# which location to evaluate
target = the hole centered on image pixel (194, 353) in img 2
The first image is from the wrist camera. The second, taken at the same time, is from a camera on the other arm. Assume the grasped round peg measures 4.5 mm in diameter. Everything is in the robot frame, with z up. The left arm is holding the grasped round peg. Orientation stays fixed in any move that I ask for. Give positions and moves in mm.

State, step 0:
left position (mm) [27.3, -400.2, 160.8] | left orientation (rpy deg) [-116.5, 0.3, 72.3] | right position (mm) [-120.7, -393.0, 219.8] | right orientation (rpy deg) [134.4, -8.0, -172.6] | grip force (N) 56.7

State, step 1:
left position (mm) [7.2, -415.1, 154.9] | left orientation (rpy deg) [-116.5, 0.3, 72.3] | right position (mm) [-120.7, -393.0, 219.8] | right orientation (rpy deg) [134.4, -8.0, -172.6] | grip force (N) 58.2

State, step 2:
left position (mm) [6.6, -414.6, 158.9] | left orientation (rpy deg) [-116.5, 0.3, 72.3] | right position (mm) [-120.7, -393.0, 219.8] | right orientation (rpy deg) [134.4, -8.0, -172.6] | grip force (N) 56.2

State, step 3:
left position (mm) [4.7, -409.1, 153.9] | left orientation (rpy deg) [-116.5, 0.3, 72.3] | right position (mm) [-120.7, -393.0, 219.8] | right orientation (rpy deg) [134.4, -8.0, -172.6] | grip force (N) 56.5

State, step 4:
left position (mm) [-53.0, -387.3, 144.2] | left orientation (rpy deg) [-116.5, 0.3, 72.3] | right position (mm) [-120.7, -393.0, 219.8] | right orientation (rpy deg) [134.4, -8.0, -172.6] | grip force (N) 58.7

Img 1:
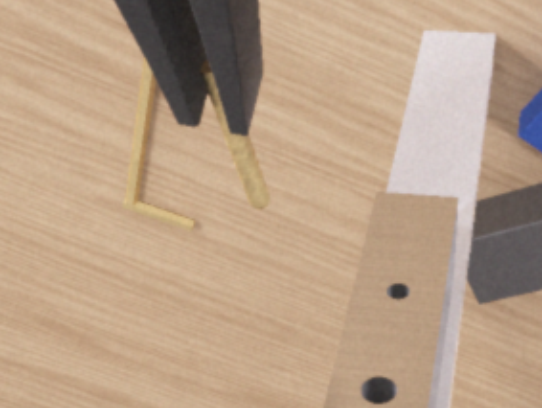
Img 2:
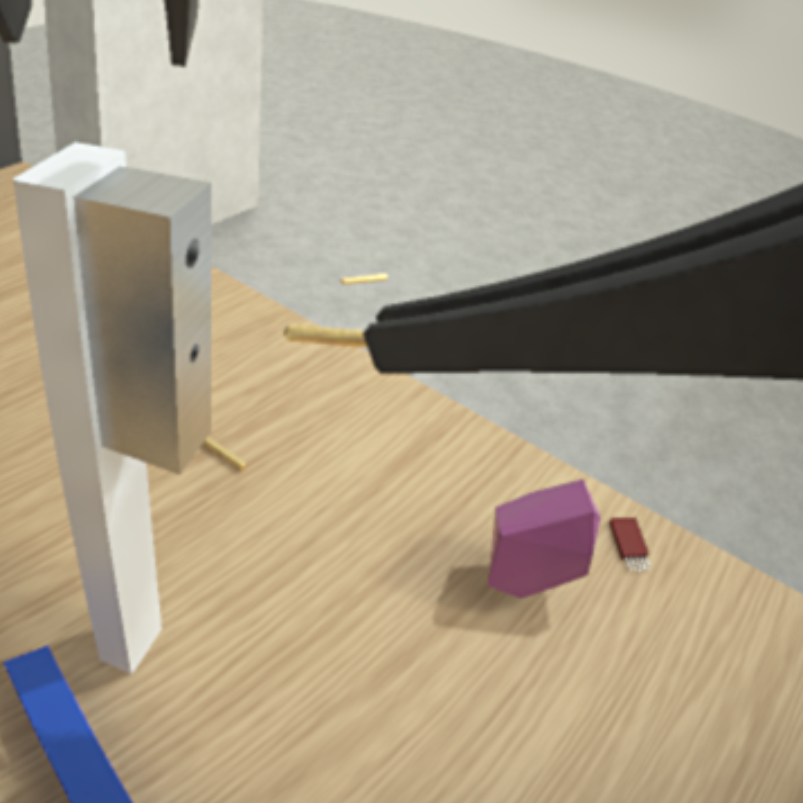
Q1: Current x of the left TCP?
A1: -53.0
